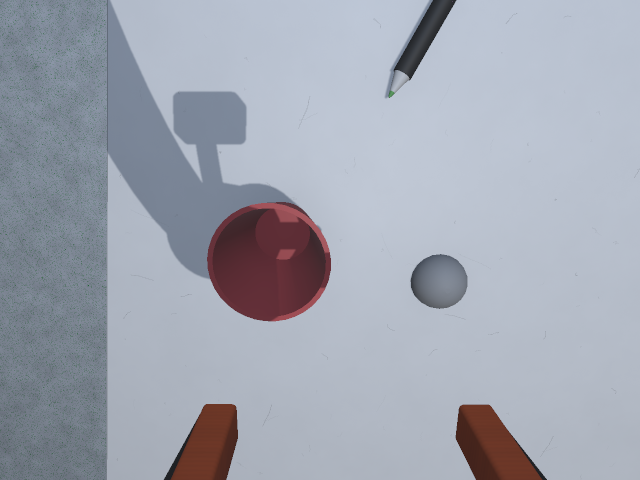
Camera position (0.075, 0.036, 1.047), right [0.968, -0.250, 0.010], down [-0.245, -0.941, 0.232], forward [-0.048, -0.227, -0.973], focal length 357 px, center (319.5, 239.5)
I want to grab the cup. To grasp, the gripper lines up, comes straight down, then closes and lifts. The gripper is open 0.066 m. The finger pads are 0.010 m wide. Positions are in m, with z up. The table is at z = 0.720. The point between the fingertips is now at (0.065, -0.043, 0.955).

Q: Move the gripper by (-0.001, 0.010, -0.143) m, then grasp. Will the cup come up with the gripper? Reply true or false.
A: true

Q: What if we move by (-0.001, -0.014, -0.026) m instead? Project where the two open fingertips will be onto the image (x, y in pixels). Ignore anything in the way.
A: (260, 403) and (434, 403)

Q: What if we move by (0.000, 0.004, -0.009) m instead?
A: (240, 392) and (444, 393)
